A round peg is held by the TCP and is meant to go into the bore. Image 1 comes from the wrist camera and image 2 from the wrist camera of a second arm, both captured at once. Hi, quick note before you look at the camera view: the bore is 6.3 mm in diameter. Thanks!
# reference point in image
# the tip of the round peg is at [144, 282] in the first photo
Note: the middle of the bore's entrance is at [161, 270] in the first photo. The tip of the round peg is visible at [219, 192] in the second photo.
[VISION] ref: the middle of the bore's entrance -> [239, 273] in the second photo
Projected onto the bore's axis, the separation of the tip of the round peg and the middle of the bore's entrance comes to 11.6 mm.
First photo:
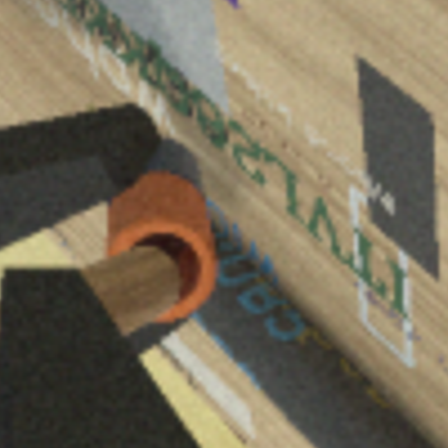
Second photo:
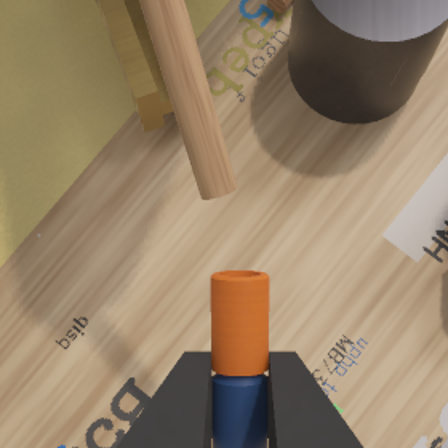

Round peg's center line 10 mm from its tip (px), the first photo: [102, 301]
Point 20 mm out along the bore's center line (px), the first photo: [167, 352]
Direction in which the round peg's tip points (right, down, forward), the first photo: [0.42, -0.17, 0.89]
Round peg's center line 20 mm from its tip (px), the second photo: [174, 43]
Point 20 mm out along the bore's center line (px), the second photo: [239, 130]
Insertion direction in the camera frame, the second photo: [0.00, 0.96, 0.29]
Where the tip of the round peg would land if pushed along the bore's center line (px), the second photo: [220, 273]
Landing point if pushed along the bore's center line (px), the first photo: [142, 239]
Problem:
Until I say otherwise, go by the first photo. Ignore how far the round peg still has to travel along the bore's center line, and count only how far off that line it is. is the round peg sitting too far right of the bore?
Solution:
no
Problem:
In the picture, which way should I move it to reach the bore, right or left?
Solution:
right
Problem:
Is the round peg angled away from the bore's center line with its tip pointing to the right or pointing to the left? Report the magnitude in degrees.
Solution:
Right, 17°
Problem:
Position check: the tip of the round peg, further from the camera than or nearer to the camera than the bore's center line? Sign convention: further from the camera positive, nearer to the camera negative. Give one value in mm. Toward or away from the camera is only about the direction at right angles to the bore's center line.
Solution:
-2.6
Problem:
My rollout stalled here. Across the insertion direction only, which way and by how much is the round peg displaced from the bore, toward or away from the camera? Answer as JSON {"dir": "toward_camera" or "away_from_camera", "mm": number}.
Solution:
{"dir": "toward_camera", "mm": 2.6}
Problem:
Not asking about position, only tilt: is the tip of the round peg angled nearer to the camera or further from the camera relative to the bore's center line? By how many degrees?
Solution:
Further, 10°
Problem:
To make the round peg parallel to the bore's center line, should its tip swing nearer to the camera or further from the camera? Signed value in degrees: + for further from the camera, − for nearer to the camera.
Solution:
-10
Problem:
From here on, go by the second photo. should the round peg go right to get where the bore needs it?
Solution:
yes
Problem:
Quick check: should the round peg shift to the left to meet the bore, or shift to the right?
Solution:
It should shift to the right.
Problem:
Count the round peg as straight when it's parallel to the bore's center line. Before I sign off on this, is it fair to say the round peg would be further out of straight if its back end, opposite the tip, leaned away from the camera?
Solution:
No
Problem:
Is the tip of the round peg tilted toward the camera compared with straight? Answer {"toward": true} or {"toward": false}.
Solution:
{"toward": false}
